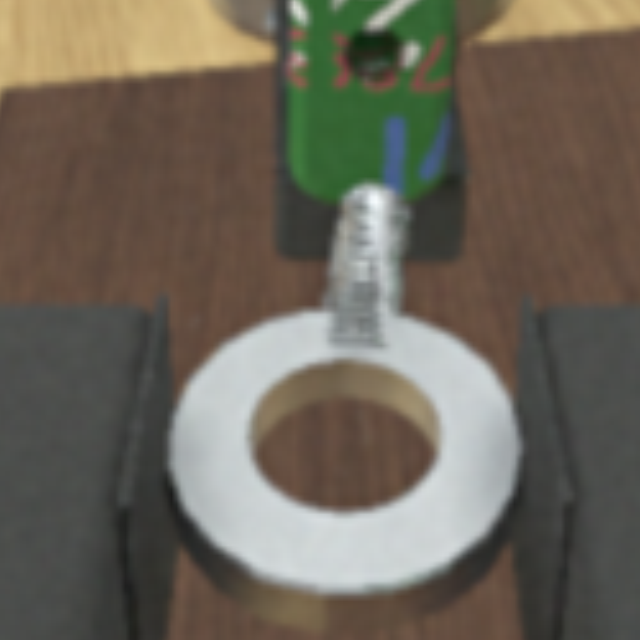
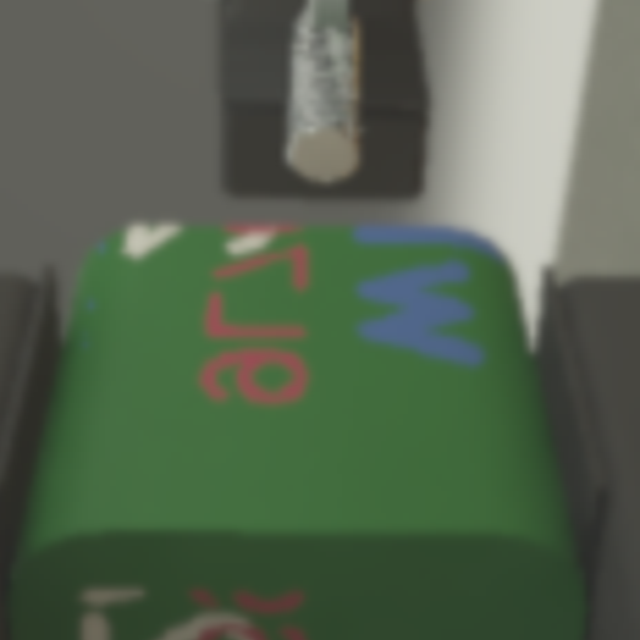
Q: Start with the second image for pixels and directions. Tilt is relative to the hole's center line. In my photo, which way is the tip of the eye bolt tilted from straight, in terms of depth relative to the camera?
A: Away from the camera
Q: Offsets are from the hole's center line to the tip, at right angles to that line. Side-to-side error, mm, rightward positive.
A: 5.4 mm
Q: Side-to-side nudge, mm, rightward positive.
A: -5.4 mm
